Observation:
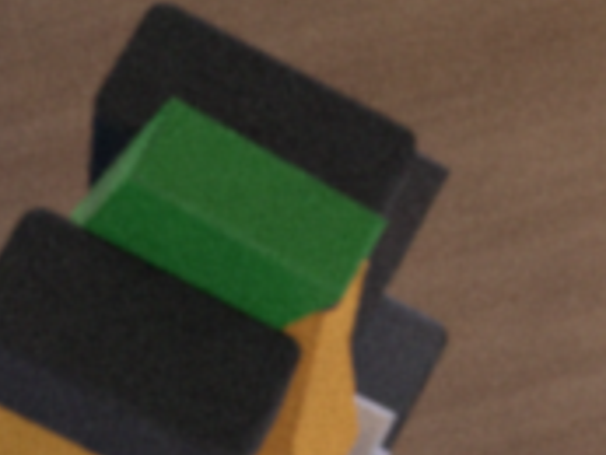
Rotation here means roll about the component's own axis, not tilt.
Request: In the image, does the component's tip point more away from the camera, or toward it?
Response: toward
